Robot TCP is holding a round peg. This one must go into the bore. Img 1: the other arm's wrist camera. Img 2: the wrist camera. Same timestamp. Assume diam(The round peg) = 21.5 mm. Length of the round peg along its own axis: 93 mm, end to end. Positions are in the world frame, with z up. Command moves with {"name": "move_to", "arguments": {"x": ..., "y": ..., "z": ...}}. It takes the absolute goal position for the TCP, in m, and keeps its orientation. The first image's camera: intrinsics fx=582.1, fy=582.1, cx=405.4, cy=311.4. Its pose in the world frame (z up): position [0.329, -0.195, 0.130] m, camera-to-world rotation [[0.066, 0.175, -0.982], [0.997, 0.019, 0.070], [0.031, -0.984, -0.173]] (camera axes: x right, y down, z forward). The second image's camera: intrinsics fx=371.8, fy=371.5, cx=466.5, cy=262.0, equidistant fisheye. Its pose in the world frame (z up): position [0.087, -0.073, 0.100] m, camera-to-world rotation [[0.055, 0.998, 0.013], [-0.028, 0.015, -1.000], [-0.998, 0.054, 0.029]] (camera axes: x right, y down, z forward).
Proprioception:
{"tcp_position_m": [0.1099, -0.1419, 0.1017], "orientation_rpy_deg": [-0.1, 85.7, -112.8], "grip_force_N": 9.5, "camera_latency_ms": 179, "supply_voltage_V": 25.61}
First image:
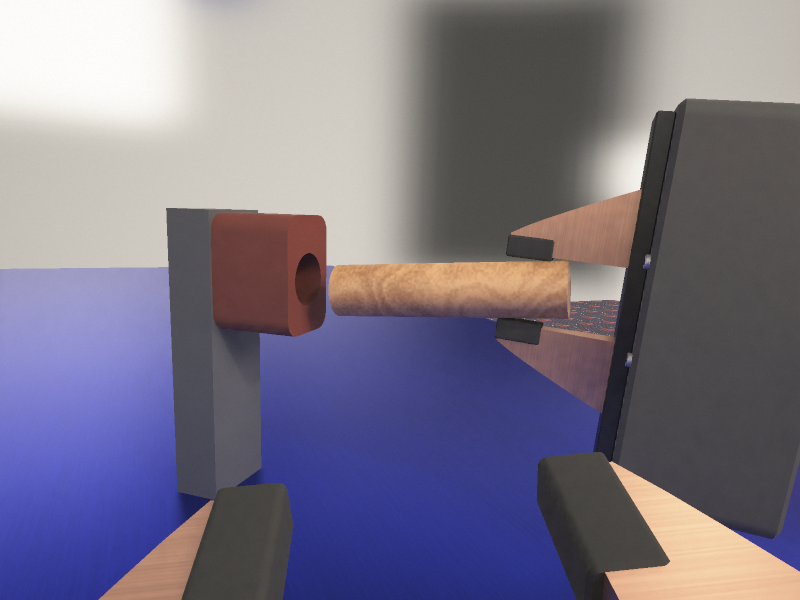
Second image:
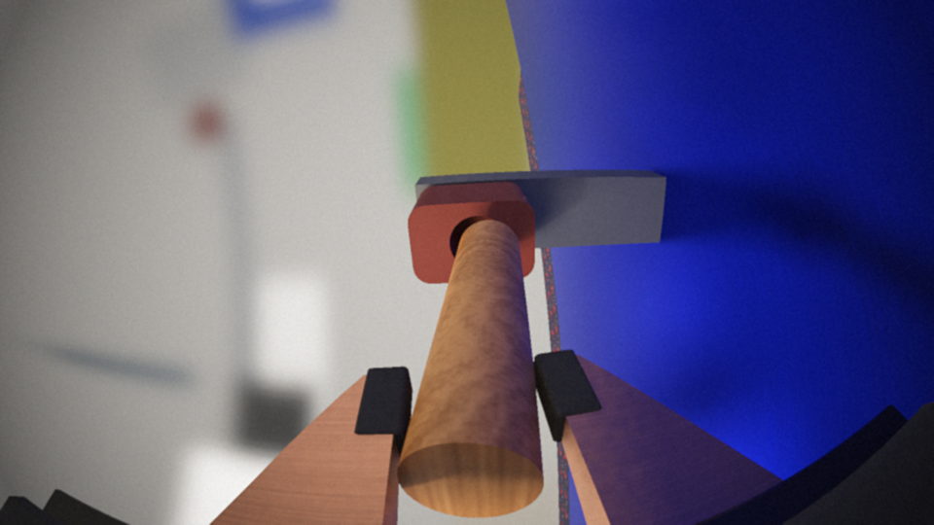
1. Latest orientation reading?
[-0.1, 85.7, -112.8]

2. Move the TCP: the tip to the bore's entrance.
{"name": "move_to", "arguments": {"x": 0.1071, "y": -0.1553, "z": 0.1056}}
